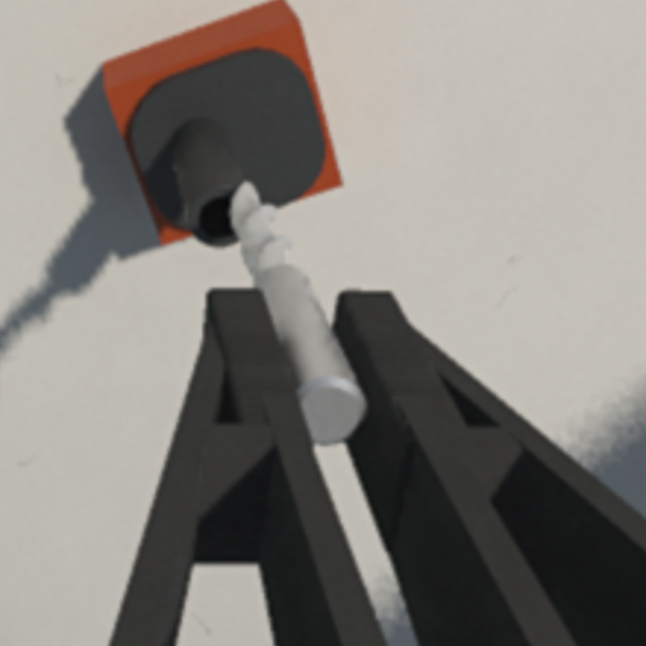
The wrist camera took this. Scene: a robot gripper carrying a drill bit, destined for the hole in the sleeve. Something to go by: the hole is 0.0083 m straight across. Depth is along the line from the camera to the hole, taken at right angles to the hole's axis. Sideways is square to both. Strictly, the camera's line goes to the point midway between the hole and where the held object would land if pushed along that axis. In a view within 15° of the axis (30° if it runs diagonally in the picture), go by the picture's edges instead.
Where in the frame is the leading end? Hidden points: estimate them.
(249, 203)

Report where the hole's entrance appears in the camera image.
(221, 218)

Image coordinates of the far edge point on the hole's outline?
(228, 238)

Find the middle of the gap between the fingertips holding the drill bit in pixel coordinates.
(293, 338)

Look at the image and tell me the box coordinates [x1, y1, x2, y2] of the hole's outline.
[198, 196, 245, 239]

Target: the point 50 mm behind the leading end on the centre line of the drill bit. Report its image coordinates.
(284, 296)

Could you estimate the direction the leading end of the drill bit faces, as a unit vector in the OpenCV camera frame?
[0.05, -0.36, 0.93]

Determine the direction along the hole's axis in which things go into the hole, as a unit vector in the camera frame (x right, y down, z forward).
[-0.02, -0.51, 0.86]

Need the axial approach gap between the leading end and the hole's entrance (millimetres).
2.2 mm

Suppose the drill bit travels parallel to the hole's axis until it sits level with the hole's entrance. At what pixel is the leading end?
(247, 197)

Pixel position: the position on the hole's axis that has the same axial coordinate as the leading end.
(223, 223)

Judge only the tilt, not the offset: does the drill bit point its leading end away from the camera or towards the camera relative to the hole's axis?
Away

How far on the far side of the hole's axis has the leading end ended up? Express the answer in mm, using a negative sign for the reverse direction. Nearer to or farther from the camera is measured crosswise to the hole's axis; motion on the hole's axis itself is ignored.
-2.1

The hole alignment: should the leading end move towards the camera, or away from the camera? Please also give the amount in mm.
Away, 2.1 mm

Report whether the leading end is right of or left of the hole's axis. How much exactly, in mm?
Right, 5.3 mm

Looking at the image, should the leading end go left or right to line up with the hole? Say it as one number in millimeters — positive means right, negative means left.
-5.3
